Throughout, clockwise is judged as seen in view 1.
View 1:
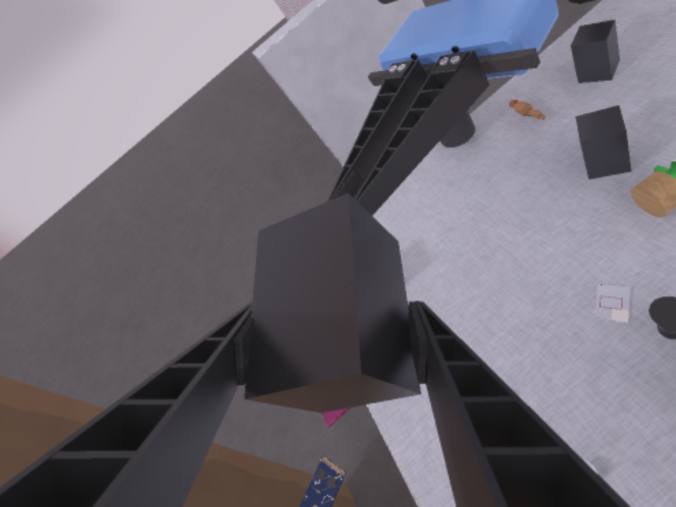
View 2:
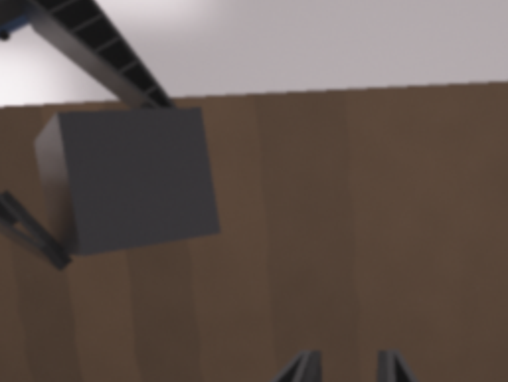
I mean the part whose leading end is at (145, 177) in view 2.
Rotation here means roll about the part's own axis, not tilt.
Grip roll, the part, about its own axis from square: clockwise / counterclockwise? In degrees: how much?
Counterclockwise, 30°
